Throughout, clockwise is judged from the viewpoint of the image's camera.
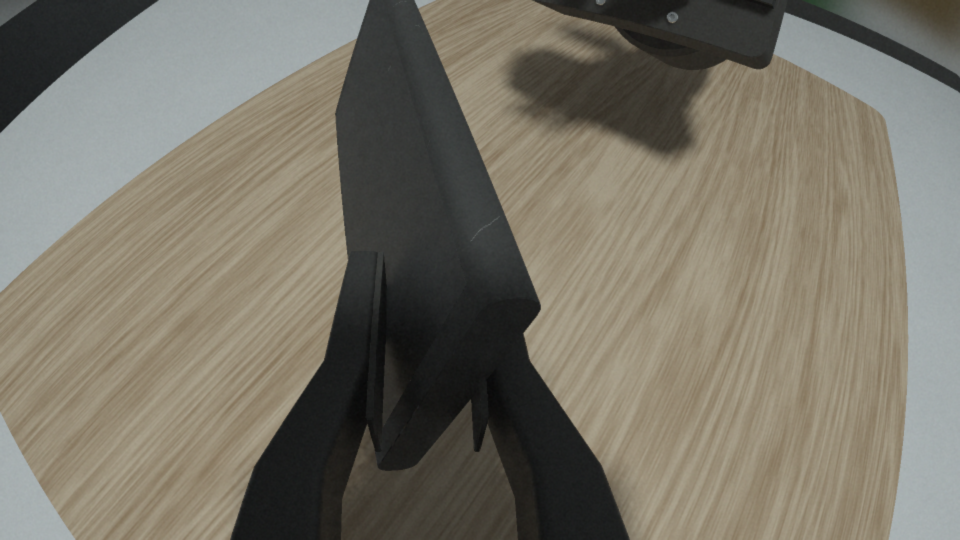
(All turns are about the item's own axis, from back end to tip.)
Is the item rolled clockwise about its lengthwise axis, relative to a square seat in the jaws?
yes
